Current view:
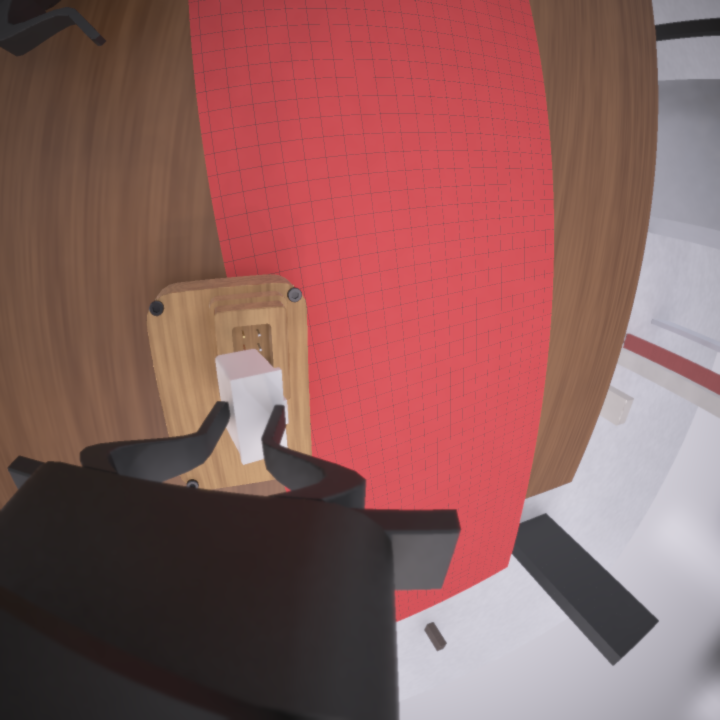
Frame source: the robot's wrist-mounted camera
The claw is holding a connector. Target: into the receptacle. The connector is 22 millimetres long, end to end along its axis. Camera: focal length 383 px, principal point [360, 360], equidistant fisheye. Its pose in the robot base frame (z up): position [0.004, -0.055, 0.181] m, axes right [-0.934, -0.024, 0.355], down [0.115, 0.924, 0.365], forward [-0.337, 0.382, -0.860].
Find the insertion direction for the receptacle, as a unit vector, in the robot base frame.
[0.00, 0.00, -1.00]

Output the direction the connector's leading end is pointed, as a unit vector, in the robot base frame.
[0.20, 0.00, -0.98]

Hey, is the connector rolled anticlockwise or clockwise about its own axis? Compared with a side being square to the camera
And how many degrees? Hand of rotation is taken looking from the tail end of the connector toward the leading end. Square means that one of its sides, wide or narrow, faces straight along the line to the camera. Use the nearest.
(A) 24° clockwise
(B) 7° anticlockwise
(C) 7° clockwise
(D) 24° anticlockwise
A

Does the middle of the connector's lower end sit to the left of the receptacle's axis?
Yes

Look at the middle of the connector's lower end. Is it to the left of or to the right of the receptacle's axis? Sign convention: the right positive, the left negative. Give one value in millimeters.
-7.4

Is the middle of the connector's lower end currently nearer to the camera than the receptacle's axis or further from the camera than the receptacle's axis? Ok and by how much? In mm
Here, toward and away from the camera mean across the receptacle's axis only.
Further, 1.3 mm

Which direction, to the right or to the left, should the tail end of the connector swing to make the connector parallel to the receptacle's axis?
Left

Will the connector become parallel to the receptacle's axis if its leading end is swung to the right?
Yes
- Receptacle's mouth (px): [254, 359]
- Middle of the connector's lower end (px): [240, 388]
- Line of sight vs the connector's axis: 29°
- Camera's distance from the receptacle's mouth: 14.9 cm
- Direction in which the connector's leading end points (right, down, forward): [-0.53, -0.34, 0.78]
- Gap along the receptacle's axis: 19.4 mm
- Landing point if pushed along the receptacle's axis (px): [236, 366]
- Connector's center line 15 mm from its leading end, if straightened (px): [244, 410]
